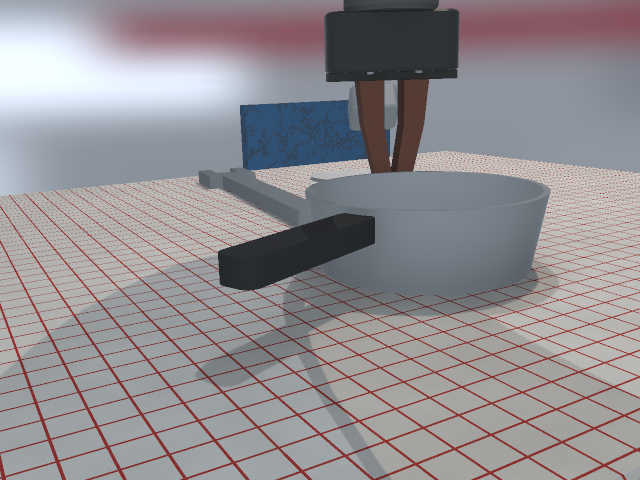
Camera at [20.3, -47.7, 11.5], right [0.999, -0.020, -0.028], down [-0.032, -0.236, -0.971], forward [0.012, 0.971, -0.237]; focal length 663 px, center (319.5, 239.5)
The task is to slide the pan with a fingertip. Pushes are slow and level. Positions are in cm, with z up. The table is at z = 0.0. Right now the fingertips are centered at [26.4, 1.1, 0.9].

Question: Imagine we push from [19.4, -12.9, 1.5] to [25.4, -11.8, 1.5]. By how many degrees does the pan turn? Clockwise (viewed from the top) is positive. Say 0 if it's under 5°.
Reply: -22

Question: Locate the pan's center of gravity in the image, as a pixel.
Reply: [418, 238]
